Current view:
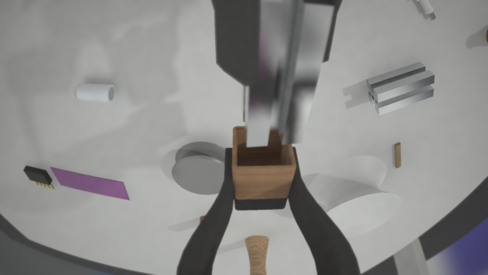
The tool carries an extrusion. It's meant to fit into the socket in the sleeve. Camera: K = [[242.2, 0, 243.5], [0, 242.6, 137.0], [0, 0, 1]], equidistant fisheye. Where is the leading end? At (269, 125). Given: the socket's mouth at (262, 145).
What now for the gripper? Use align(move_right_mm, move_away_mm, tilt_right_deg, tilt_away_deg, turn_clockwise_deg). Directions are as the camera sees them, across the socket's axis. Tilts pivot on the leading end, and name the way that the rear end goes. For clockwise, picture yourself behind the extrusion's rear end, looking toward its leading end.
align(-2.1, -2.9, -1, 3, 5)
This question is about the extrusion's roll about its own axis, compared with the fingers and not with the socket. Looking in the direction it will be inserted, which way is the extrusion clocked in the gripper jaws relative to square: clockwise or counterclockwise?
Clockwise
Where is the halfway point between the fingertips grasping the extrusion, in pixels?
(275, 65)
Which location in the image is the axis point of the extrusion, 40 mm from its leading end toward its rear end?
(281, 25)
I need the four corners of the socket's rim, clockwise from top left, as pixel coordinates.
(236, 128), (284, 127), (292, 165), (236, 166)
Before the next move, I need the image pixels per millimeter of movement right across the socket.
2.5
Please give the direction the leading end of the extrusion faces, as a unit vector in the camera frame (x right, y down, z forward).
[-0.01, 0.67, 0.74]
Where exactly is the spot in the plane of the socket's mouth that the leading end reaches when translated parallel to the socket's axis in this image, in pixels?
(268, 140)
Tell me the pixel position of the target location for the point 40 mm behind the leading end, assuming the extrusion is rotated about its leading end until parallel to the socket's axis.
(278, 22)
